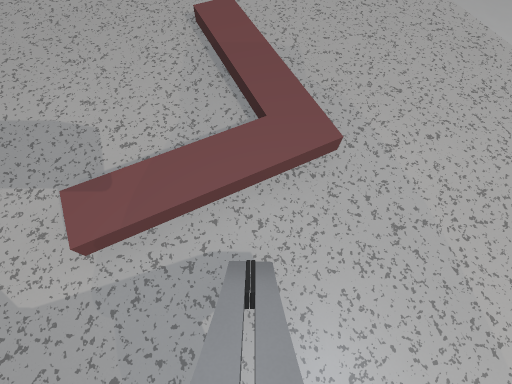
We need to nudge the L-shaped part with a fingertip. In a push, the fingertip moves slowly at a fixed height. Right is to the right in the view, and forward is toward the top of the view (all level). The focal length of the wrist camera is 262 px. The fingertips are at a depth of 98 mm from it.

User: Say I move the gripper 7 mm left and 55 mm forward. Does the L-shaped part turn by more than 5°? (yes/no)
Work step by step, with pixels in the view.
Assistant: The push goes from [250, 267] to [237, 147].
In the view, it goes mostly up.
The center of mass is at [230, 108].
The push's line passes through the center of mass.
Pushing up, through the center of mass, slides it with almost no turn.
Answer: no
